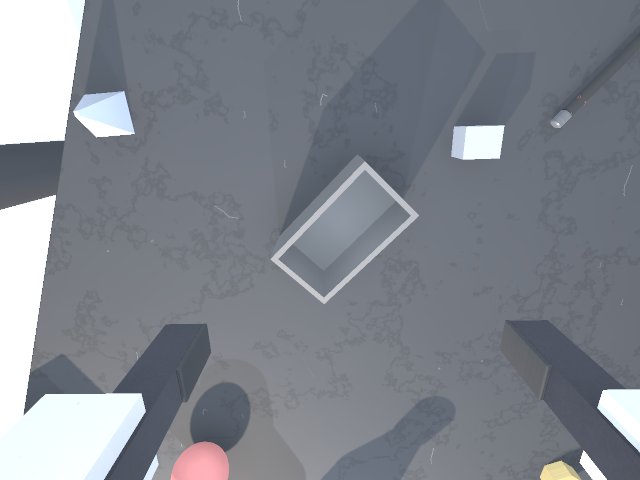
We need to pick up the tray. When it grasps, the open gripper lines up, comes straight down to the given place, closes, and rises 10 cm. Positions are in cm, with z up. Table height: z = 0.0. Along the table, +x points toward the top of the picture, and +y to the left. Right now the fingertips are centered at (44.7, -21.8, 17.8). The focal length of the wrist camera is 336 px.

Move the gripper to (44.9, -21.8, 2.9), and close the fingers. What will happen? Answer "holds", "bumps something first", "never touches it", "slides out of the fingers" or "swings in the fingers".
bumps something first

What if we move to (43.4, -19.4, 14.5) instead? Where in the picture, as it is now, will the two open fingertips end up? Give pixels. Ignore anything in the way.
(183, 319) and (407, 316)

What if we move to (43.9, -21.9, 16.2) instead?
(225, 331) and (480, 329)

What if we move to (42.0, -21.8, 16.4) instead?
(227, 375) and (473, 373)

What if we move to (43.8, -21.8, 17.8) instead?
(212, 359) and (497, 357)

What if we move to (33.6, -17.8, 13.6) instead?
(183, 458) and (359, 457)

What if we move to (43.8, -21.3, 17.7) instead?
(199, 358) and (481, 356)

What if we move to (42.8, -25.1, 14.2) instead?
(309, 326) and (527, 324)

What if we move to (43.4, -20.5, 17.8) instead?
(178, 370) and (458, 367)
